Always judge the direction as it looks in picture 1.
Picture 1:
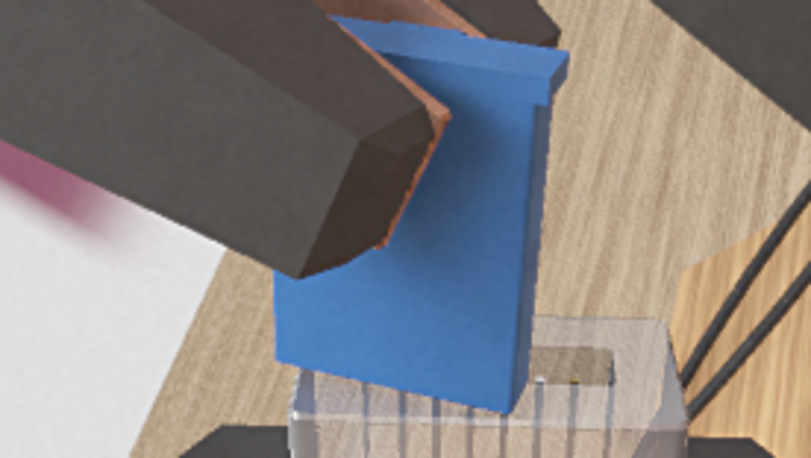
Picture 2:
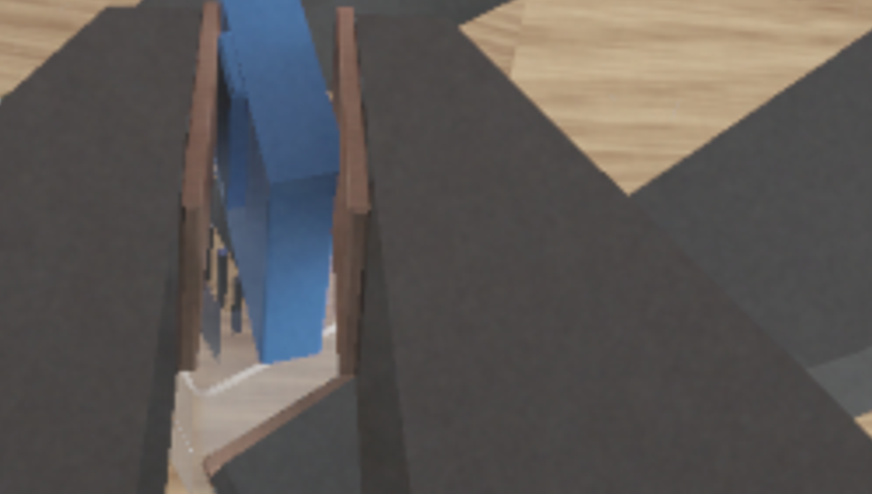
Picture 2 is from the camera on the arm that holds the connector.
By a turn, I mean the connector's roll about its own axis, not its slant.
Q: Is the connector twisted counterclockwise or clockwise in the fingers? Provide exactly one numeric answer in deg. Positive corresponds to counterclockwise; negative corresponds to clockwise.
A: +14
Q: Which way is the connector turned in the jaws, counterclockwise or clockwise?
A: Counterclockwise
